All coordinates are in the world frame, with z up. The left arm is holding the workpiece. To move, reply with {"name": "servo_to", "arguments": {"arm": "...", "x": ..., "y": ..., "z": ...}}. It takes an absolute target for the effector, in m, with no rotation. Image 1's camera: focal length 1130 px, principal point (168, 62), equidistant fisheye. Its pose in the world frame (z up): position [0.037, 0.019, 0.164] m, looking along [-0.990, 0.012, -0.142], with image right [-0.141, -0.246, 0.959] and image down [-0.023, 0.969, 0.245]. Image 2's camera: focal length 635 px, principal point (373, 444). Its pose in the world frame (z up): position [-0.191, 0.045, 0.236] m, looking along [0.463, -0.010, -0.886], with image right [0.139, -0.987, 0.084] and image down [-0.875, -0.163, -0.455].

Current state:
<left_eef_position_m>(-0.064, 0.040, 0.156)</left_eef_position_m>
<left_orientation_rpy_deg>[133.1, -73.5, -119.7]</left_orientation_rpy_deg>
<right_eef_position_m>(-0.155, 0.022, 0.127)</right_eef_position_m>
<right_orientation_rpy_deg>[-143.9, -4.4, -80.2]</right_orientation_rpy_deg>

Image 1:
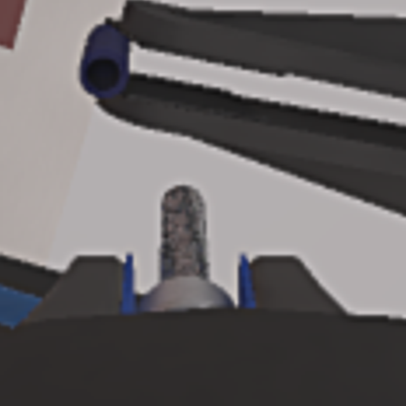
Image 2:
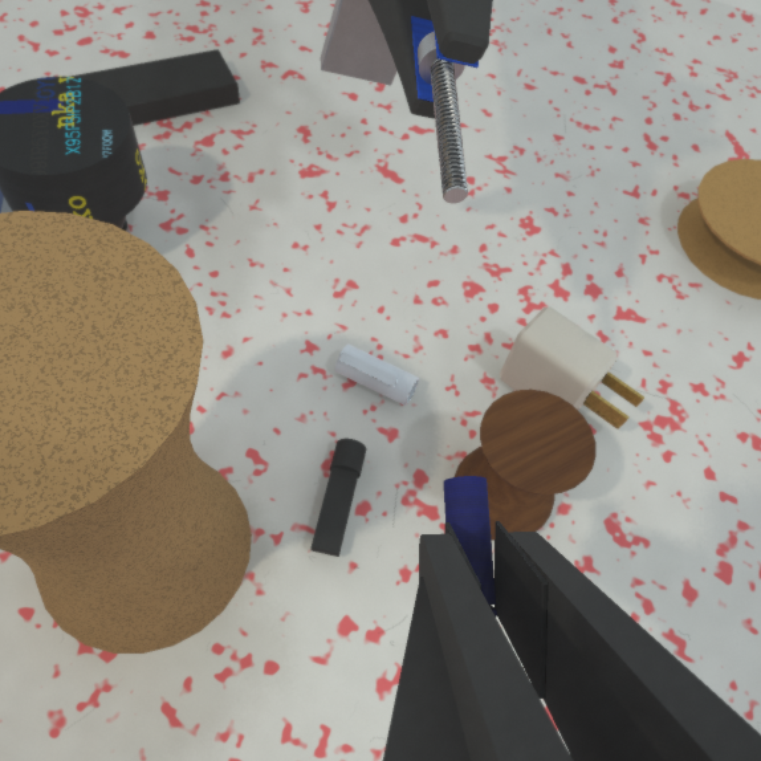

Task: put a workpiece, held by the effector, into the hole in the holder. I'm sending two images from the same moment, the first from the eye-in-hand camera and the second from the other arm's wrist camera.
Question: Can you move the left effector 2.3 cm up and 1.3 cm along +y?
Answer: {"name": "servo_to", "arguments": {"arm": "left", "x": -0.064, "y": 0.053, "z": 0.179}}
